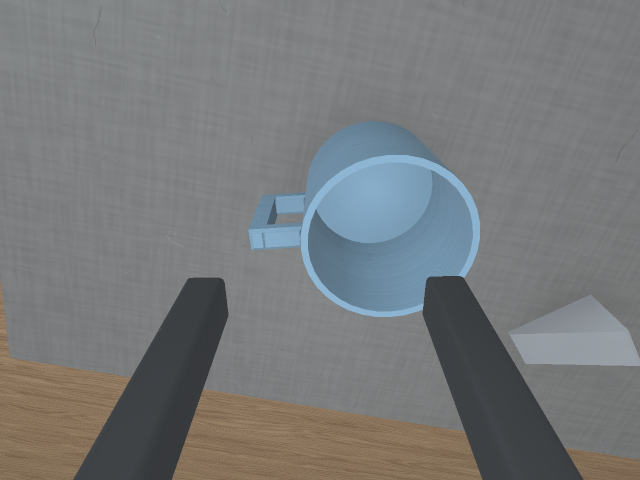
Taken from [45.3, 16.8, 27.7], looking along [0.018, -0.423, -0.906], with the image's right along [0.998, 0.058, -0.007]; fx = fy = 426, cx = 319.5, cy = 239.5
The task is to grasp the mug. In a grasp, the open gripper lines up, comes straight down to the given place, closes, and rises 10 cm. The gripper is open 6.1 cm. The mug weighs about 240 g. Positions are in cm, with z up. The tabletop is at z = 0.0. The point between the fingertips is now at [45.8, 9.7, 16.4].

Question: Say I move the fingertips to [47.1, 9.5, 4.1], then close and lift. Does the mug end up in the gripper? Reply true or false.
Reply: true

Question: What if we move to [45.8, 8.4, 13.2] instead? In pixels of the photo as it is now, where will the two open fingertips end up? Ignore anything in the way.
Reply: [245, 279] and [400, 278]

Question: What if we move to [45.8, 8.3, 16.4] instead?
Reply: [228, 332] and [417, 331]

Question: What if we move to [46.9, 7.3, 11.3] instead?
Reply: [276, 280] and [414, 279]

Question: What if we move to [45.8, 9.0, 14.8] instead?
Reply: [237, 288] and [410, 287]
